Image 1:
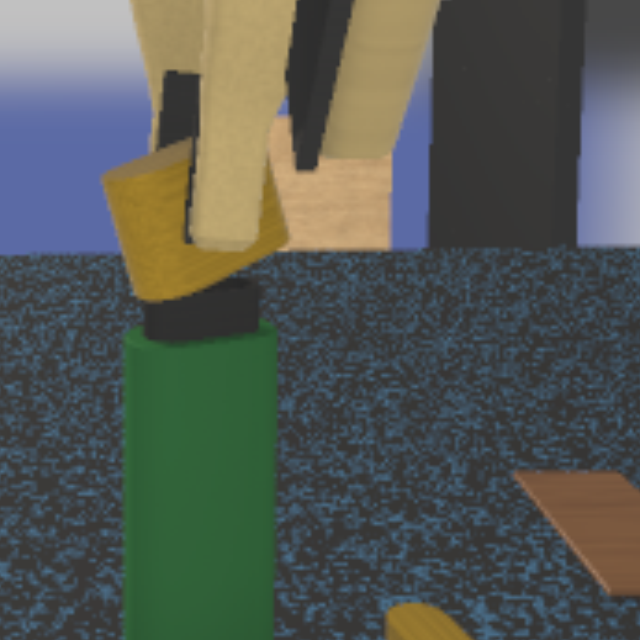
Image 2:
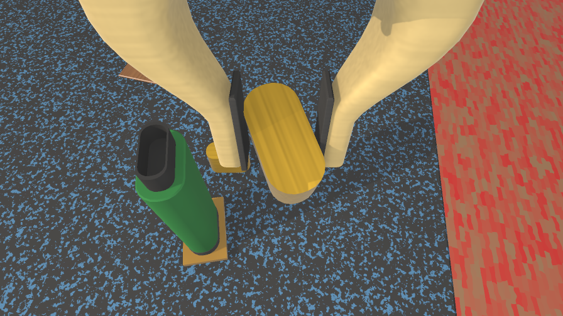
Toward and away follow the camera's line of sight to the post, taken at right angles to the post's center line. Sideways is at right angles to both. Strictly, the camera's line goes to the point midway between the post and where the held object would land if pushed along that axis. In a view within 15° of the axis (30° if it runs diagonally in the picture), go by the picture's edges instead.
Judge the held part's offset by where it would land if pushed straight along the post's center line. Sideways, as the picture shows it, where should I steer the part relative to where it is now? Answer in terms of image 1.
Further left
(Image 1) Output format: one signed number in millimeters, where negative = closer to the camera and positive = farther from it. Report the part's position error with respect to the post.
-49.0
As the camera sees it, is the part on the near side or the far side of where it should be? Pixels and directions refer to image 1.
the near side
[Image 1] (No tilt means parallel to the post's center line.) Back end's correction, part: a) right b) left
a
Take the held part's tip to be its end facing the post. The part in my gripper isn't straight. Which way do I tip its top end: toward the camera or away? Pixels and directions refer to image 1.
Away from the camera.
